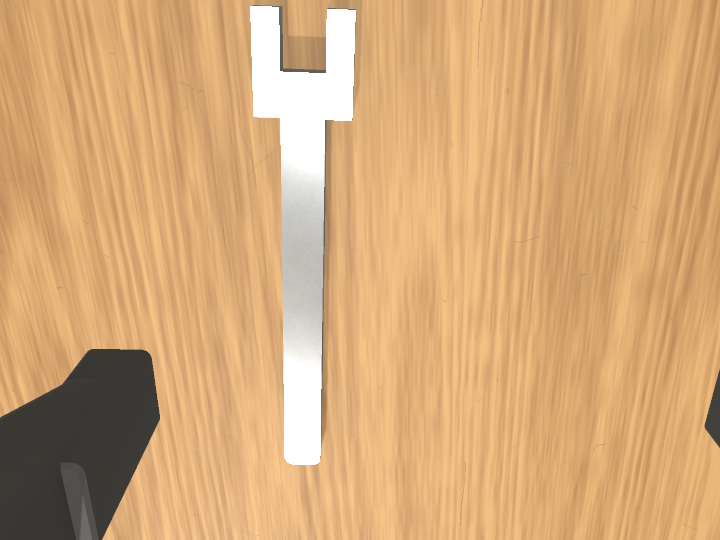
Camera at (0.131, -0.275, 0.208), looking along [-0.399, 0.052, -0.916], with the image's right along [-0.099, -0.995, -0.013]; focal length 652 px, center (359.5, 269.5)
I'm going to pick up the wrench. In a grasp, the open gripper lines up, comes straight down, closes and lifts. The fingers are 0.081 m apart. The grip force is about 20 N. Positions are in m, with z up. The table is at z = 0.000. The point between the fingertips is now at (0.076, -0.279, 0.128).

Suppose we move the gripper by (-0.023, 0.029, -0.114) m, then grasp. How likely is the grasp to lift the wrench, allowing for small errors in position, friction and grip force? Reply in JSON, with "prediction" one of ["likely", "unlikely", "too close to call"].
{"prediction": "unlikely"}

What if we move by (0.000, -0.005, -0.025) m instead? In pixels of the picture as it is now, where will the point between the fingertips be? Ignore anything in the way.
(446, 309)

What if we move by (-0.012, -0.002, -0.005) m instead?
(448, 435)

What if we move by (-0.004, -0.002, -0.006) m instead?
(444, 390)
